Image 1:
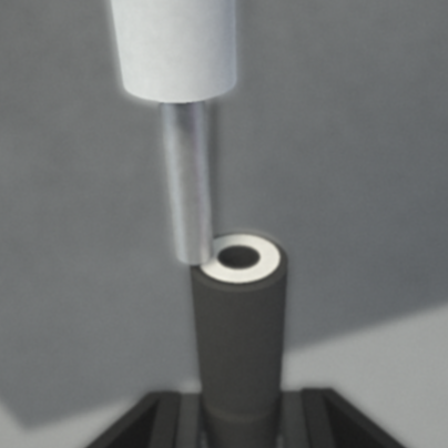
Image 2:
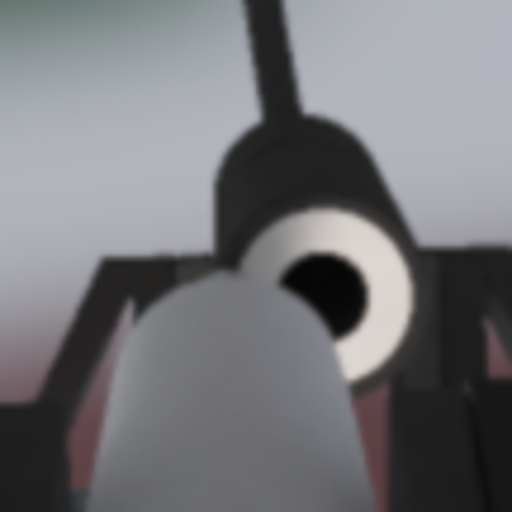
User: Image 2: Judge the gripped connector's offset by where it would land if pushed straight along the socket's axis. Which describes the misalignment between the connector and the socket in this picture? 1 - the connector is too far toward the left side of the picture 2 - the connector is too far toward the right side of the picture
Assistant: 1
